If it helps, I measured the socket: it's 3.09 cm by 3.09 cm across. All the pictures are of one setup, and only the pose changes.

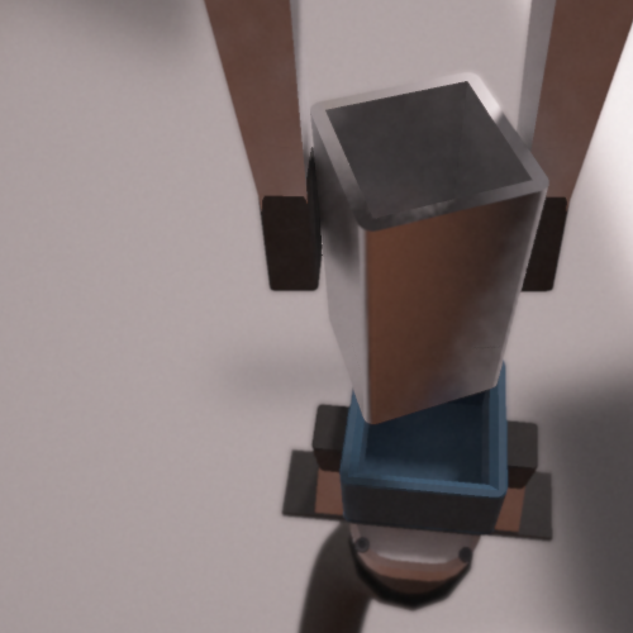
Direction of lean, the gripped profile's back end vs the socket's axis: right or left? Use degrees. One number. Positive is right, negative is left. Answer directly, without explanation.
0
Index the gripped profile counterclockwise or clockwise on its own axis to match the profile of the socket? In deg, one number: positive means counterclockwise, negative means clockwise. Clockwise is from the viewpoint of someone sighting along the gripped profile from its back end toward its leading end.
-24
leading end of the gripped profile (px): (410, 347)

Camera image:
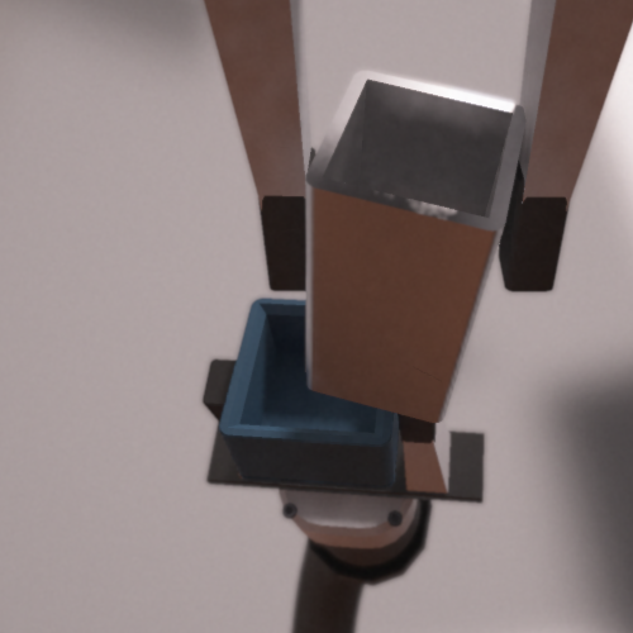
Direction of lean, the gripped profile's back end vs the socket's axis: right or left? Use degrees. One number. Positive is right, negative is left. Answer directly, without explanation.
7
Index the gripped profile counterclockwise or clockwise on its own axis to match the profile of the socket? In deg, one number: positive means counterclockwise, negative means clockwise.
9
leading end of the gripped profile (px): (390, 347)

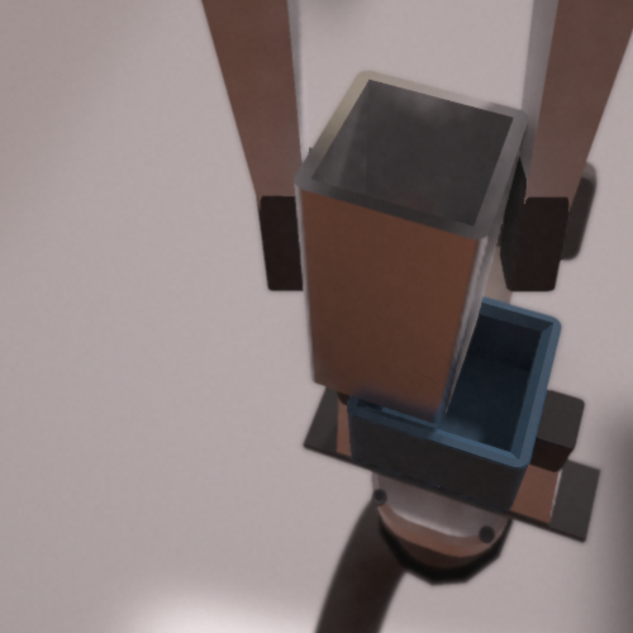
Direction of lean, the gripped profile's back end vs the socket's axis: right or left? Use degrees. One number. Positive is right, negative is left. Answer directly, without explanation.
2
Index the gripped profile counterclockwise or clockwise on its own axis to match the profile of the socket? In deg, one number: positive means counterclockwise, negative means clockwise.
0
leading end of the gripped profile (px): (396, 345)
